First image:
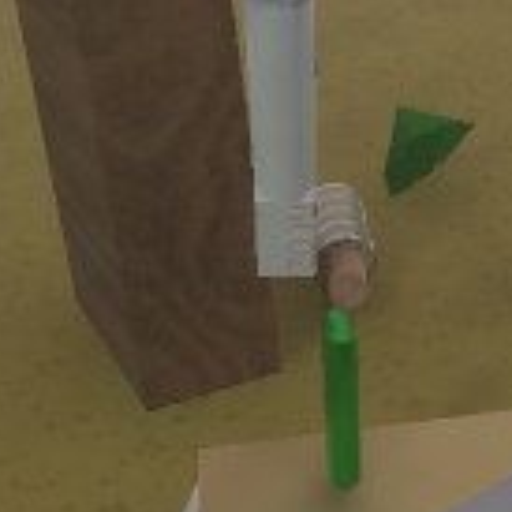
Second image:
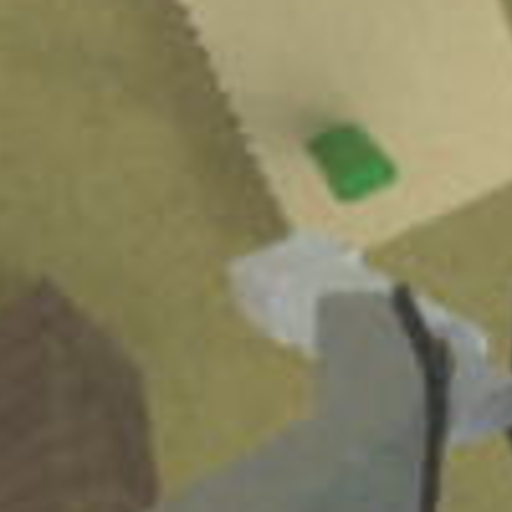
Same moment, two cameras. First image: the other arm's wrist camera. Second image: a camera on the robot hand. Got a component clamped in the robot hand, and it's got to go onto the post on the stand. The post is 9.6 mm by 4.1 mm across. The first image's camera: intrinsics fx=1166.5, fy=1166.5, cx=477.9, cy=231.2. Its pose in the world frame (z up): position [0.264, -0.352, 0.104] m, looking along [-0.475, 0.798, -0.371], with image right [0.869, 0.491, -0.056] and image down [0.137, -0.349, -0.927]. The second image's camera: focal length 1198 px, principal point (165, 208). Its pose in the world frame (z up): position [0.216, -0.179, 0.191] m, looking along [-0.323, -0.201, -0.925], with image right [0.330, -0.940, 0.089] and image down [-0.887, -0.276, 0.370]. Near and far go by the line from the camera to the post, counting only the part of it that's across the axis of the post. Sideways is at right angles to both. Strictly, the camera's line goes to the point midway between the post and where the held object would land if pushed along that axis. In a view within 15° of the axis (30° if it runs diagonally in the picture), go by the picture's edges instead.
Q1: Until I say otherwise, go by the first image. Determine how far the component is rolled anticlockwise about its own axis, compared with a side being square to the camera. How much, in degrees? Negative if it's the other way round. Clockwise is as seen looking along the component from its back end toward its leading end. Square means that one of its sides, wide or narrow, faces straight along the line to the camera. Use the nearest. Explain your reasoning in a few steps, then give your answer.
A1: Across its leading end, its midline runs from (259, 249) to (316, 248)
Square to the camera, that would run from (259, 250) to (316, 247)
So it's rolled about 2° clockwise
Answer: -2
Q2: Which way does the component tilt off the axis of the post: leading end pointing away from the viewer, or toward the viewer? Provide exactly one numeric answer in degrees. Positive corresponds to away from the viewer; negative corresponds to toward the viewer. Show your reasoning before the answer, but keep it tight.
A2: If it were straight, the component would be seen about 69° from end-on
It's seen about 53° from end-on
Its back end leans 69 - 53 = 16° toward the viewer, so its leading end points away from the viewer
Answer: 16
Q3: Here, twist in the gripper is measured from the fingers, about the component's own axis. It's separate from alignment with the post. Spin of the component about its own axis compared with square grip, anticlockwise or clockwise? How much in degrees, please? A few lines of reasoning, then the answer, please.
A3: Across its leading end, its midline runs from (259, 249) to (316, 248)
Square in the fingers, that would run from (261, 244) to (315, 254)
So it's rolled about 19° anticlockwise
Answer: 19° anticlockwise
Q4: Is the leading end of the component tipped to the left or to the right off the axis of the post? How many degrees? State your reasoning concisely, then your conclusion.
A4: Leading end at (288, 249)
30 mm back along its center line: (281, 67)
If it were straight, that would be at (278, 46)
The difference has a component of 2.9 px to the right
At about 7.52 px/mm, that's 2.9 / 7.52 = 0.4 mm
Its back end leans asin(0.4 / 30) = 1° that way, so its leading end points to the left
Answer: 1° left
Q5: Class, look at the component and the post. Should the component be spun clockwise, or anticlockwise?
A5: anticlockwise
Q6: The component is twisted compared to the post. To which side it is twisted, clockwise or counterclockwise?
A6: Clockwise
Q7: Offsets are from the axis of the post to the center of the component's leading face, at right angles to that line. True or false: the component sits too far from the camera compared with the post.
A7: True
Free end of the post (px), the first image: (338, 320)
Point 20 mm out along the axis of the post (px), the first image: (334, 180)
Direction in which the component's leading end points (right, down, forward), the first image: [-0.07, 0.81, 0.59]
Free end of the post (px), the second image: (366, 183)
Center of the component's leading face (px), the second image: (278, 271)
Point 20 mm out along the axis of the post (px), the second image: (401, 229)
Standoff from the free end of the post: 4.5 mm
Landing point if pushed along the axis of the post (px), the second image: (273, 260)
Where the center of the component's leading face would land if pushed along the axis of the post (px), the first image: (289, 277)
